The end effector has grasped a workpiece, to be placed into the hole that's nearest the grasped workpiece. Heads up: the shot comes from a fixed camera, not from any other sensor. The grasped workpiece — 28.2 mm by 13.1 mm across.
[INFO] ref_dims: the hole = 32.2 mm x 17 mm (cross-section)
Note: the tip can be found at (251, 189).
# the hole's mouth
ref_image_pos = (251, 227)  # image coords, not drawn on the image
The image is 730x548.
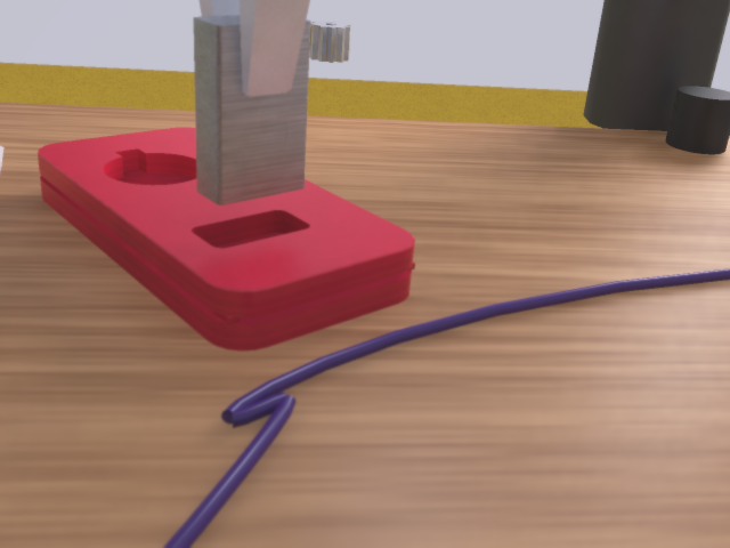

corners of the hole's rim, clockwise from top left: (186, 228), (281, 208), (314, 227), (217, 250)
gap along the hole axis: 11.5 mm
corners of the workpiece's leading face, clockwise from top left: (195, 191), (280, 175), (306, 188), (219, 206)
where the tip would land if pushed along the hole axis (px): (251, 227)
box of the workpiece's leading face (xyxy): [195, 175, 306, 206]
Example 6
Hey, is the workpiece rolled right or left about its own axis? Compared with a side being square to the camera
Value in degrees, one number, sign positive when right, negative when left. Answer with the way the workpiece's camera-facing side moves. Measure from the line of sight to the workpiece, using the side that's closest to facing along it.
33
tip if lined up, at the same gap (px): (252, 189)
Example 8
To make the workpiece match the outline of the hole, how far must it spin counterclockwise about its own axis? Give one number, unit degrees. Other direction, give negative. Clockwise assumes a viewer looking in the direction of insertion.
0
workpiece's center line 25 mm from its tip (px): (252, 101)
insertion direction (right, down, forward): [-0.07, 0.90, 0.43]
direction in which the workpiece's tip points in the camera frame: [-0.07, 0.90, 0.43]
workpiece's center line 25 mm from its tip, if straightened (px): (252, 101)
